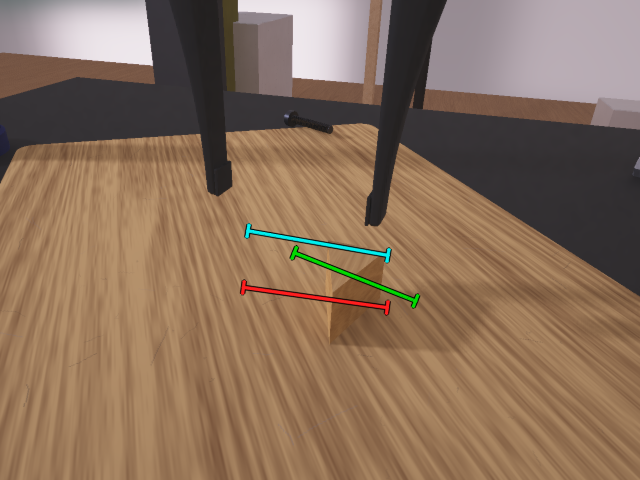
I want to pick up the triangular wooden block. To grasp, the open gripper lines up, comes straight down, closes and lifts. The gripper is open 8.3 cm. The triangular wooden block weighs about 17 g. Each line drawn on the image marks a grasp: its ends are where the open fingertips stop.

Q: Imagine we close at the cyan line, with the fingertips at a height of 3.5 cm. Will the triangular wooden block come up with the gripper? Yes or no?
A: No
